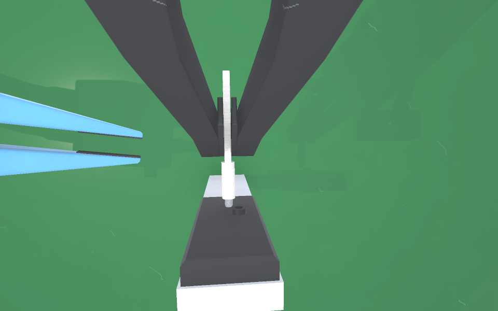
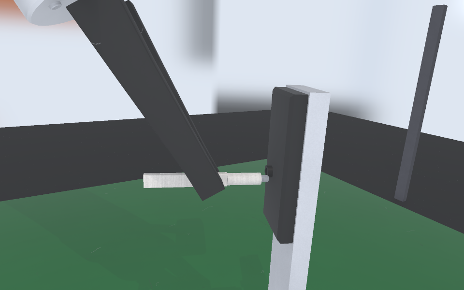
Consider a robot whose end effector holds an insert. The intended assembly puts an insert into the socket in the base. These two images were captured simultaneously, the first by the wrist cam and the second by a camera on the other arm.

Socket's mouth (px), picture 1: [238, 207]
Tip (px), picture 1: [228, 206]
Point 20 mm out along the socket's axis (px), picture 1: [238, 170]
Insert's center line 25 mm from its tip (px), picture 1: [227, 160]
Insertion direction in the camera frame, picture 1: [0.01, 0.99, 0.12]
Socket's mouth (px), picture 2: [266, 171]
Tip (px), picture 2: [268, 178]
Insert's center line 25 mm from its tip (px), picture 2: [225, 179]
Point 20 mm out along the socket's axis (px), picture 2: [233, 172]
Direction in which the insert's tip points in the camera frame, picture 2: [0.99, 0.00, 0.15]
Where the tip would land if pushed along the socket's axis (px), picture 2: [268, 178]
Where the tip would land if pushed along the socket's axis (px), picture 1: [228, 206]
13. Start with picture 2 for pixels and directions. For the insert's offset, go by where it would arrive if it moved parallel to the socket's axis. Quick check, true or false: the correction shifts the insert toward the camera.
False
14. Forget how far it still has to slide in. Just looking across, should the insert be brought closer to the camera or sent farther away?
farther away
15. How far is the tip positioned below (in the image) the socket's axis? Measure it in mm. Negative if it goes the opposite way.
4
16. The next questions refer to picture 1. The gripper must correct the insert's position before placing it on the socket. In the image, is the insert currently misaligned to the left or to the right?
To the left
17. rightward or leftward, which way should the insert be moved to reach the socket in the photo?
rightward
